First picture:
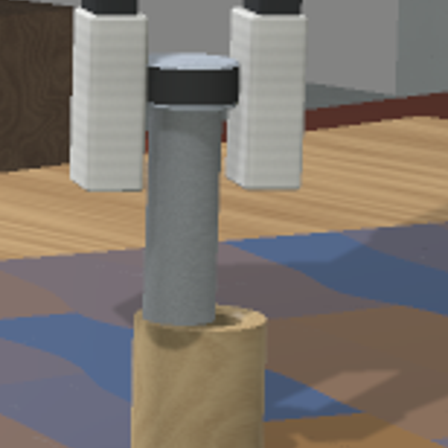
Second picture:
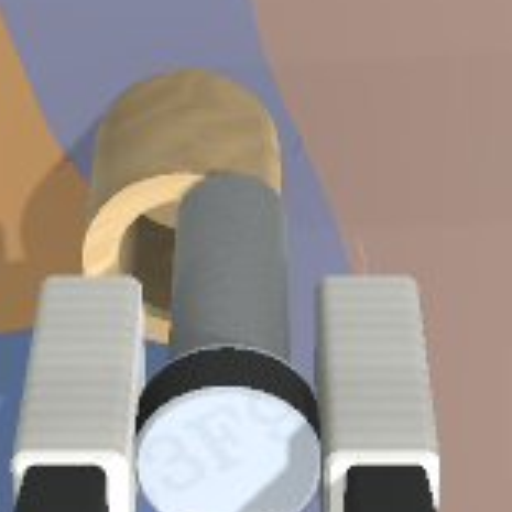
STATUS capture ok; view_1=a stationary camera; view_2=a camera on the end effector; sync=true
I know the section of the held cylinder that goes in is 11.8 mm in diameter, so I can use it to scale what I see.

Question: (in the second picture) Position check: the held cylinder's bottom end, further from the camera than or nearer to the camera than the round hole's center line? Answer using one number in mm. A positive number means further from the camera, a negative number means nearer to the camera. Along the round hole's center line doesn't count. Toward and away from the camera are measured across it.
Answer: -6.1

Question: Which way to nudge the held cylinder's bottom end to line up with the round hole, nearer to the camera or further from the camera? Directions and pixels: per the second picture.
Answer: Further

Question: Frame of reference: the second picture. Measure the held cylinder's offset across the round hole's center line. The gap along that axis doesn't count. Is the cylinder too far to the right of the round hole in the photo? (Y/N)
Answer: Y
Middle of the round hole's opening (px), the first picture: (199, 317)
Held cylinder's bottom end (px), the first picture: (178, 317)
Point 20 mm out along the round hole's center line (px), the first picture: (202, 197)
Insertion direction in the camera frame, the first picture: [-0.01, 0.98, 0.17]
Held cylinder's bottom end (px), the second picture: (231, 220)
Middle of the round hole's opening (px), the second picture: (183, 261)
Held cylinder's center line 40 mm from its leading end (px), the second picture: (227, 450)
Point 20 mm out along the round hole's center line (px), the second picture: (179, 368)
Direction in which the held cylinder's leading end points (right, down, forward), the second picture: [0.00, -0.59, 0.81]
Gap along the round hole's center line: 1.3 mm
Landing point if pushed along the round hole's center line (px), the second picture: (231, 214)
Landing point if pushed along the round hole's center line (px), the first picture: (178, 325)

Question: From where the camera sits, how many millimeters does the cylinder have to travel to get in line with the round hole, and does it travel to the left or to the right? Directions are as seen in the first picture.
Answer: 3.5 mm, to the right

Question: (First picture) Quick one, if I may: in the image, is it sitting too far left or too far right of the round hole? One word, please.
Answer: left
